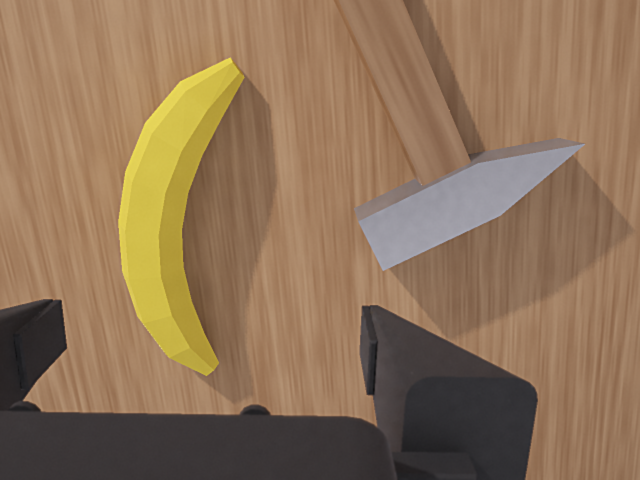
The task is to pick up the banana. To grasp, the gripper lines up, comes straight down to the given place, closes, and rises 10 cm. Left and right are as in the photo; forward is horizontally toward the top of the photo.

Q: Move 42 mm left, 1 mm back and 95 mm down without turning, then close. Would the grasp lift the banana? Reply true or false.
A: true

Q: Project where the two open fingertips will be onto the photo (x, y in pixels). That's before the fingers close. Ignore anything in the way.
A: (66, 230) and (245, 234)

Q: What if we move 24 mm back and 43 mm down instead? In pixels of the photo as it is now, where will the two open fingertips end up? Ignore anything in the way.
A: (128, 332) and (348, 336)

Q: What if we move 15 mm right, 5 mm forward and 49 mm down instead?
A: (169, 249) and (390, 253)

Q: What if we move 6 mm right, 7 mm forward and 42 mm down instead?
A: (137, 251) and (368, 256)

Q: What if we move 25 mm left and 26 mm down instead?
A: (21, 287) and (272, 292)
